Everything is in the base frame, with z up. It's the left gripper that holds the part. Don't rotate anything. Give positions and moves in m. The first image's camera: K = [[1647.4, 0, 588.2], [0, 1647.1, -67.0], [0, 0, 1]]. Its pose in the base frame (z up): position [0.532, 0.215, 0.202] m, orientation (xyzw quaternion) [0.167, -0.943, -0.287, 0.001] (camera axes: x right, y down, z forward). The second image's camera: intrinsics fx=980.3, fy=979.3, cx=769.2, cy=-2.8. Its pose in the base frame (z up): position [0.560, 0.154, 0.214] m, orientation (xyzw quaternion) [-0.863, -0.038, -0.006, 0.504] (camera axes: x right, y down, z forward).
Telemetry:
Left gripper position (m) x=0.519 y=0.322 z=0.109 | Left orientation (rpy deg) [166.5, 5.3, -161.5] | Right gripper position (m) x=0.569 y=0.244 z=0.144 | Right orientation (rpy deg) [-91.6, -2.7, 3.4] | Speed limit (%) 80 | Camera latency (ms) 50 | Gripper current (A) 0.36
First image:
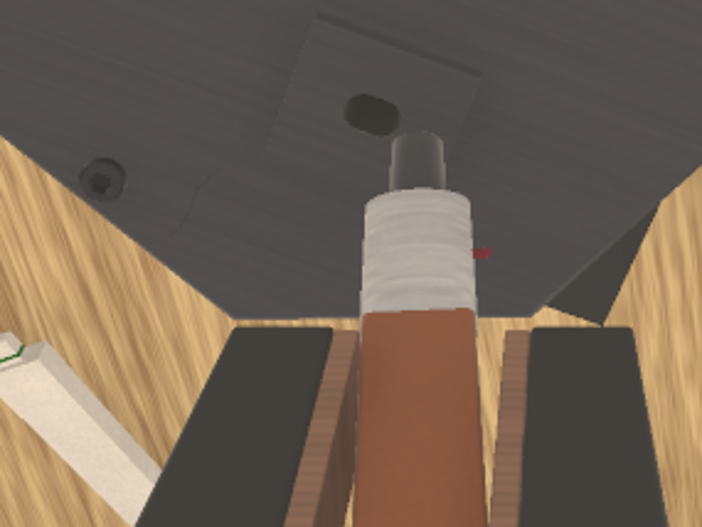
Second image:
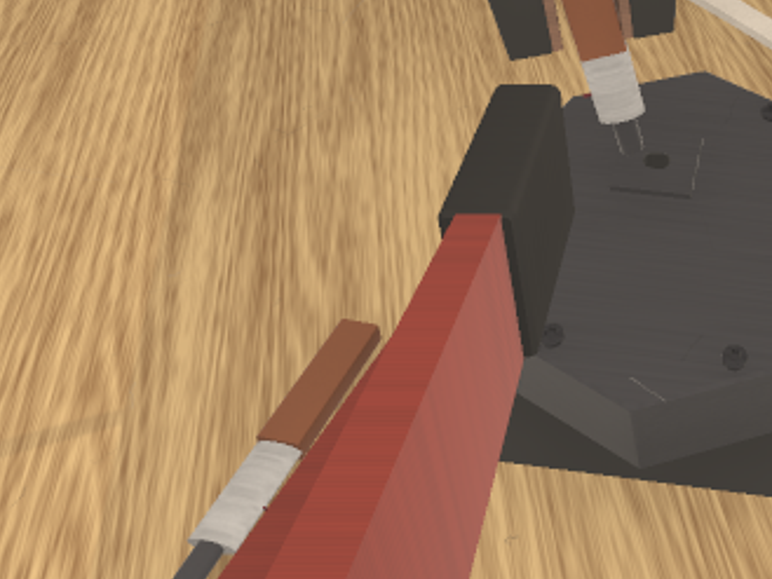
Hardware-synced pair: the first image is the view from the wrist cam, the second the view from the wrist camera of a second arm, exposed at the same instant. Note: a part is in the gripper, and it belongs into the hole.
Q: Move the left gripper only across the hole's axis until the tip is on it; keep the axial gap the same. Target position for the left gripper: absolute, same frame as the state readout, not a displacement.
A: x=0.524 y=0.322 z=0.109
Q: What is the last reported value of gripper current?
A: 0.36 A
